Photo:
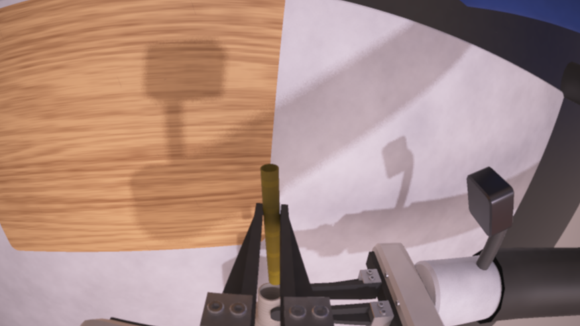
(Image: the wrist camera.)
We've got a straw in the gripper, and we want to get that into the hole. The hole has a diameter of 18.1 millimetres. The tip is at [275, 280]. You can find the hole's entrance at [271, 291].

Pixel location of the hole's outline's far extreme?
[271, 283]

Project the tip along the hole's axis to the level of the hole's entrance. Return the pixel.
[274, 299]

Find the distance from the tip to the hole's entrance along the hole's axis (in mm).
22.3 mm

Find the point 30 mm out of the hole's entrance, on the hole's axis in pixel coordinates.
[272, 264]

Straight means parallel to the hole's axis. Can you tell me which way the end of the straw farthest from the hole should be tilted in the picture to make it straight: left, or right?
Right

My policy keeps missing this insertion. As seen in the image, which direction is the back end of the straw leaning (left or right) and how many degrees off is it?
Left, 4.4 degrees

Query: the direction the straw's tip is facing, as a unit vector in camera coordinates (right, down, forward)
[-0.01, 0.87, 0.49]

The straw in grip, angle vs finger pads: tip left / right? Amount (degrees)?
right, 4.5°

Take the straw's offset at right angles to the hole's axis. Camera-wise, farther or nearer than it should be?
Nearer

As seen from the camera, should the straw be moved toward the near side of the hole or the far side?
far

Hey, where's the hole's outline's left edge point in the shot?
[259, 290]

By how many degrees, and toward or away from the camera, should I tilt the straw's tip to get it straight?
4.4 degrees, toward the camera.

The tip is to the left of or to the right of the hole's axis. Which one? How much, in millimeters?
right, 3.0 mm

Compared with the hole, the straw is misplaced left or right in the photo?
Right

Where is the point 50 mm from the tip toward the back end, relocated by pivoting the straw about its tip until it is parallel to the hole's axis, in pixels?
[278, 225]

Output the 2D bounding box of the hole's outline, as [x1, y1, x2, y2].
[259, 283, 282, 299]
